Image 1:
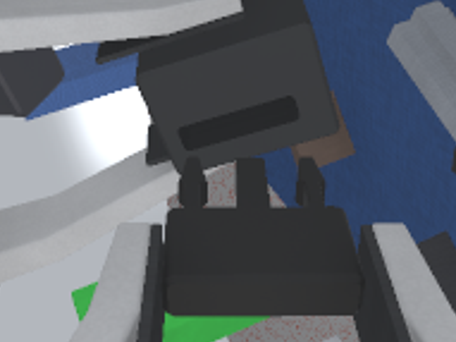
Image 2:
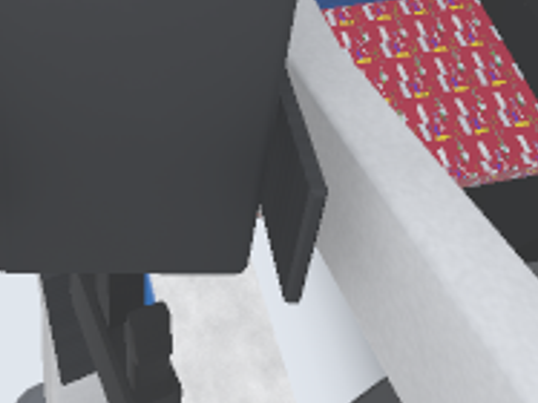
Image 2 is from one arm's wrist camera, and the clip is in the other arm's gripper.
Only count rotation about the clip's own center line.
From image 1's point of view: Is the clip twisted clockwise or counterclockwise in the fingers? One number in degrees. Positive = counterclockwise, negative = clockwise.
0.0
